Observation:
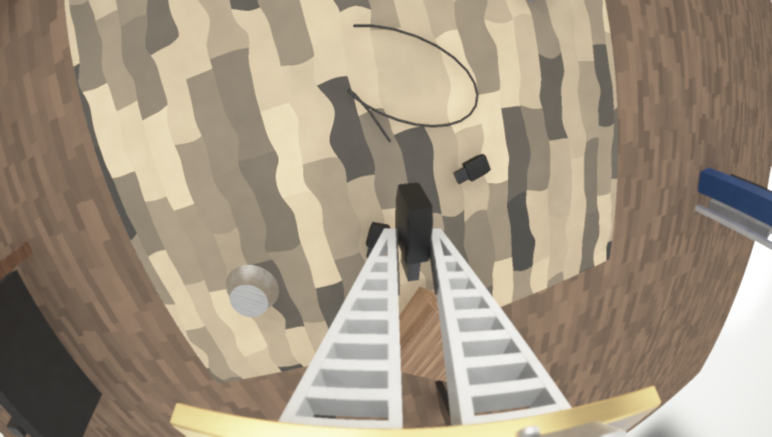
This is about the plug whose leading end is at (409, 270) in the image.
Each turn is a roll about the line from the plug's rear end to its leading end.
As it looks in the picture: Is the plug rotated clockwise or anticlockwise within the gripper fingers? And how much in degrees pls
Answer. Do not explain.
Anticlockwise, 12°
